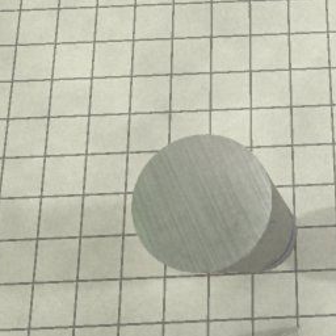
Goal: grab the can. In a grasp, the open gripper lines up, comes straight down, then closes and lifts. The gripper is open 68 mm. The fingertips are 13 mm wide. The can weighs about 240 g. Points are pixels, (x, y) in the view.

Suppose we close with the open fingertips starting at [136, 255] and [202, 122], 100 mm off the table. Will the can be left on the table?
Yes.
